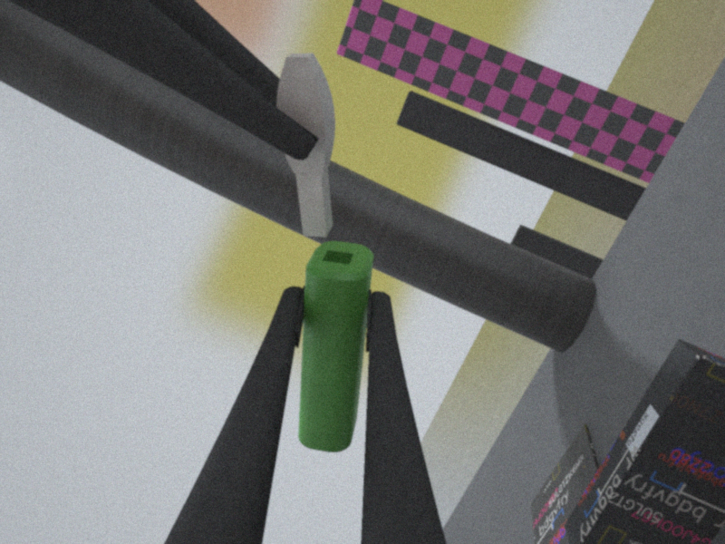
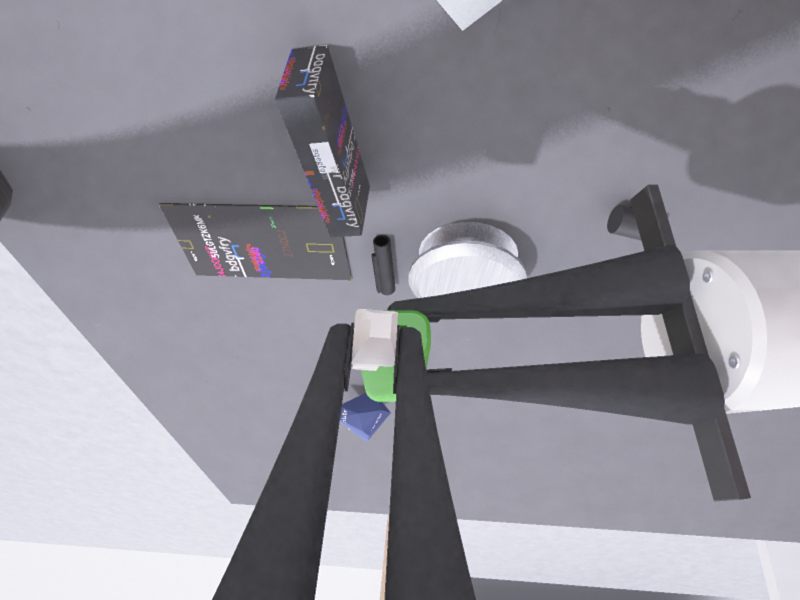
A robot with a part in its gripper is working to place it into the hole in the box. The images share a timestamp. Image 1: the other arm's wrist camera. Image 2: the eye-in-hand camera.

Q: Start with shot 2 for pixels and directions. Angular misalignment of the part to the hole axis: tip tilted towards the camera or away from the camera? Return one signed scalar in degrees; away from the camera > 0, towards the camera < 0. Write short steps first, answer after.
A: Tip at (365, 358)
50 mm back along its center line: (380, 326)
If it were straight, that would be at (354, 301)
The difference has a component of 25.6 px towards the camera
At about 3.95 px/mm, that's 25.6 / 3.95 = 6.5 mm
Its tail end leans asin(6.5 / 50) = 7° that way, so its tip points away from the camera
=> 7

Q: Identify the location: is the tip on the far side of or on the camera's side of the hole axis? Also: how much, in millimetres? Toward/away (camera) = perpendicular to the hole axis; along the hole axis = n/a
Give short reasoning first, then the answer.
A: Shot 2: tip at (365, 358), hole at (395, 336)
Shot 1: tip at (318, 231), hole at (338, 256)
Let g be the gap along the axis, d the offset away from shot 2's camera, and s the offset to the right in shot 2
s ≈ -10.3 mm
In shot 2 it looks -6.6 mm out along the axis: 0.3 g + 0.95 d + 0.08 s = -6.6
In shot 1 it looks 7.4 mm out along the axis: 0.91 g - 0.02 d - 0.41 s = 7.4
Solving: g = 3.3 mm, d = -7.1 mm
=> Camera's side, 7.1 mm

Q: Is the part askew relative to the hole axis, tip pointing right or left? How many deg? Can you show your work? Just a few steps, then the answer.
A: Tip at (365, 358)
50 mm back along its center line: (380, 326)
If it were straight, that would be at (354, 301)
The difference has a component of 23.9 px right
At about 4.21 px/mm, that's 23.9 / 4.21 = 5.7 mm
Its tail end leans asin(5.7 / 50) = 7° that way, so its tip points left
=> Left, 7 degrees
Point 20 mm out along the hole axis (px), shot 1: (343, 190)
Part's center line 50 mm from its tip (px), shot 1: (300, 58)
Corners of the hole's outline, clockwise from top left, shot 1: (327, 249), (353, 253), (349, 264), (322, 260)
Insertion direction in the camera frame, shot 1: [-0.08, 0.90, 0.43]
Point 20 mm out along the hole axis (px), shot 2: (394, 316)
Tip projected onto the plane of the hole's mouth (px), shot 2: (365, 361)
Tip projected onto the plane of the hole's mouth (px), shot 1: (317, 241)

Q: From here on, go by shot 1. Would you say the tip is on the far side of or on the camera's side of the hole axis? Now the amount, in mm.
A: Far side, 10.8 mm
